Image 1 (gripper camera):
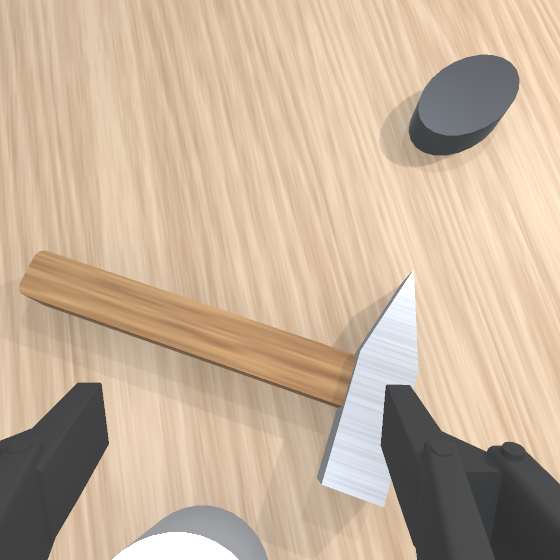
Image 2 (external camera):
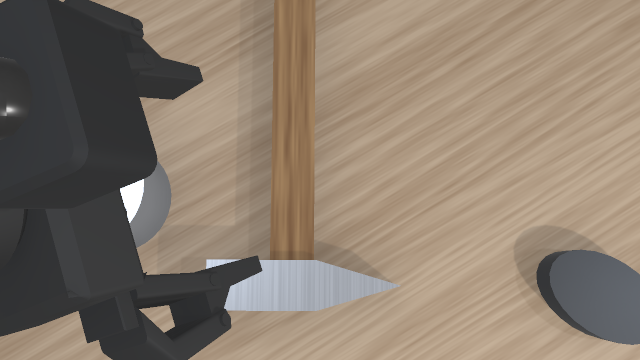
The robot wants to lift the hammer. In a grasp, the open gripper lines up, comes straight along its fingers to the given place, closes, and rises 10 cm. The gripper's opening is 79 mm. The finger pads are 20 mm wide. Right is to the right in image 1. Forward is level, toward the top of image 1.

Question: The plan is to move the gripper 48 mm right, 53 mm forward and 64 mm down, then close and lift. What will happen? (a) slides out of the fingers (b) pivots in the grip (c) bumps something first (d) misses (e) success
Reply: d

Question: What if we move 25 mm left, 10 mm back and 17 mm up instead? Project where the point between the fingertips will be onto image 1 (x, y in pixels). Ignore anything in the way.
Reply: [134, 455]

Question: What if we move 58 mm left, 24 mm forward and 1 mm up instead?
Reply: [49, 331]

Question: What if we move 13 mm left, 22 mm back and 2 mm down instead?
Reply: [195, 499]
